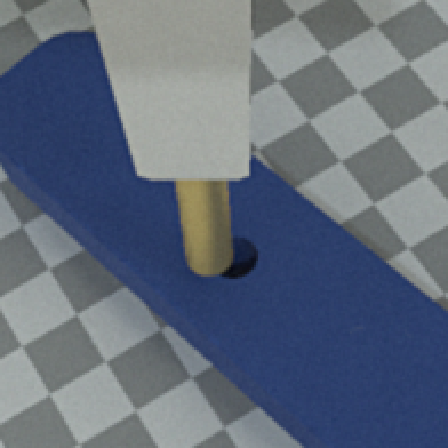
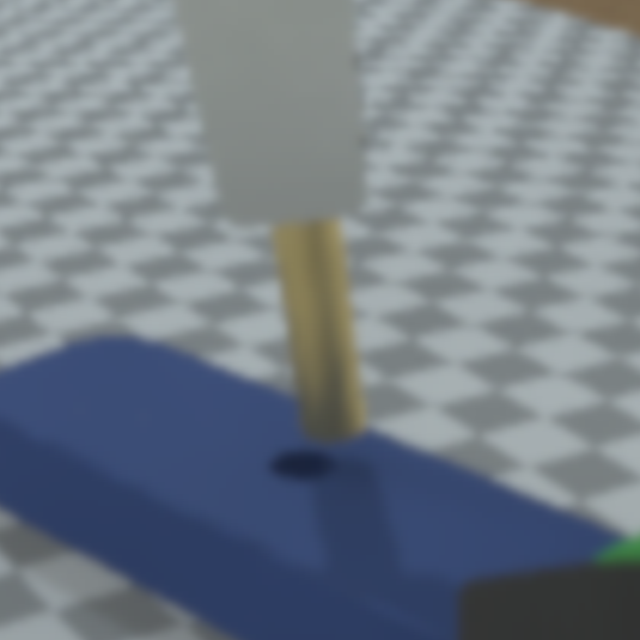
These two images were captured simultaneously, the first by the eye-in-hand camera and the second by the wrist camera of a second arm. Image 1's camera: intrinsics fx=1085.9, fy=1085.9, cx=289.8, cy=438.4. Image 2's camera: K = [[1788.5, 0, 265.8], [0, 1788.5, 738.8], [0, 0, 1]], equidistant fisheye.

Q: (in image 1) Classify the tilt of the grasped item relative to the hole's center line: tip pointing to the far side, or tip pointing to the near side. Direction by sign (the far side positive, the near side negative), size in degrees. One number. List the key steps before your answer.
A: If it were straight, the grasped item would be seen about 32° from end-on
It's seen about 36° from end-on
Its upper end leans 36 - 32 = 4° to the far side, so its tip points to the near side
Answer: -4
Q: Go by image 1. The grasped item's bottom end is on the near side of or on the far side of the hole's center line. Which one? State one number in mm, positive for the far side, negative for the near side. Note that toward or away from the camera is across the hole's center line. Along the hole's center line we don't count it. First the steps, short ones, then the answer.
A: Image 1: tip at x=209, y=256, hole at x=234, y=257
Image 2: tip at x=333, y=425, hole at x=303, y=464
Let g be the gap along the axis, d the offset away from image 1's camera, and s the offset to the right in image 1
s ≈ -3.8 mm
In image 1 it looks 1.2 mm out along the axis: 0.52 g + 0.85 d + 0.02 s = 1.2
In image 2 it looks 4.2 mm out along the axis: 0.9 g - 0.43 d - 0.1 s = 4.2
Solving: g = 3.8 mm, d = -0.8 mm
Answer: -0.8
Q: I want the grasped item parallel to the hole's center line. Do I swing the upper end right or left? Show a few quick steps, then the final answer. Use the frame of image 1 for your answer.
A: Tip at x=209, y=256
10 mm back along its center line: x=205, y=216
If it were straight, that would be at x=198, y=222
The difference has a component of 7.8 px right
At about 6.7 px/mm, that's 7.8 / 6.7 = 1.2 mm
Its upper end leans asin(1.2 / 10) = 7° that way, so its tip points left
Answer: left
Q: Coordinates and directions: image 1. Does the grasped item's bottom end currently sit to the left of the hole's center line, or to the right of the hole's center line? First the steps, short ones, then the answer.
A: Tip at x=209, y=256, hole at x=234, y=257
Gap along the axis ≈ 3.8 mm
Pushed straight in, it lands at x=213, y=268
Its miss has a component of 23.4 px left
Scale that way ≈ 6.21 px/mm
Offset = 23.4 / 6.21 = 3.8 mm
Answer: left
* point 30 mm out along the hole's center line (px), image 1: x=203, y=144
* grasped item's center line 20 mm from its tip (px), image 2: x=311, y=264
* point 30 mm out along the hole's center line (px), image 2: x=295, y=208
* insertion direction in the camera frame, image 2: [0.04, 0.82, 0.58]
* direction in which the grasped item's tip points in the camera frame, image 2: [0.14, 0.75, 0.64]
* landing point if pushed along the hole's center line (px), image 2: x=334, y=456
